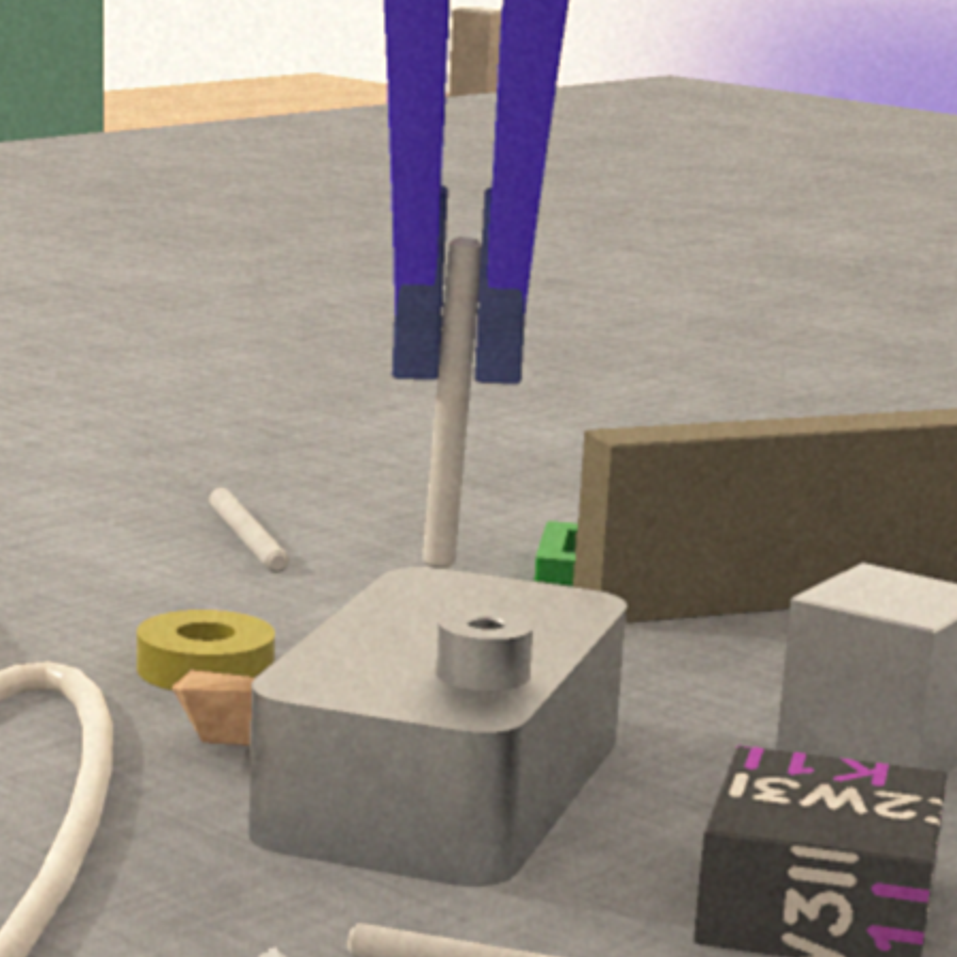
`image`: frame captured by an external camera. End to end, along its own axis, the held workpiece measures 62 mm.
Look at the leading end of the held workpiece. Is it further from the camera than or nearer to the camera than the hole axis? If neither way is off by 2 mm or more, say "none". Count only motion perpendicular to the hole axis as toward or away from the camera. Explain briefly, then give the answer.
Tip at (438, 566), hole at (485, 623)
Gap along the axis ≈ 14.3 mm
Pushed straight in, it lands at (434, 637)
Its miss has a component of 16.7 px nearer to the camera
Scale that way ≈ 1.64 px/mm
Offset = 16.7 / 1.64 = 10.2 mm
So: nearer
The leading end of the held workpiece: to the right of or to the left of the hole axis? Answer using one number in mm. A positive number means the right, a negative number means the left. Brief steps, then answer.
Tip at (438, 566), hole at (485, 623)
Gap along the axis ≈ 14.3 mm
Pushed straight in, it lands at (434, 637)
Its miss has a component of 50.2 px to the left
Scale that way ≈ 5.14 px/mm
Offset = 50.2 / 5.14 = 9.8 mm
So: -9.8
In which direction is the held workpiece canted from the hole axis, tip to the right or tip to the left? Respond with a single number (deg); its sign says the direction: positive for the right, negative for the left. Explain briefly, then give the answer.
Tip at (438, 566)
50 mm back along its center line: (460, 304)
If it were straight, that would be at (451, 306)
The difference has a component of 8.9 px to the right
At about 5.43 px/mm, that's 8.9 / 5.43 = 1.6 mm
Its top leans asin(1.6 / 50) = 2° that way, so its tip points to the left
So: -2
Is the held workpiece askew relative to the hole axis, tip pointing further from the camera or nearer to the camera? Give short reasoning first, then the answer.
Tip at (438, 566)
50 mm back along its center line: (460, 304)
If it were straight, that would be at (451, 306)
The difference has a component of 2.7 px further from the camera
At about 1.1 px/mm, that's 2.7 / 1.1 = 2.5 mm
Its top leans asin(2.5 / 50) = 3° that way, so its tip points nearer to the camera
So: nearer
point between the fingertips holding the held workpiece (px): (456, 376)
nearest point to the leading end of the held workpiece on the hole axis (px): (490, 553)
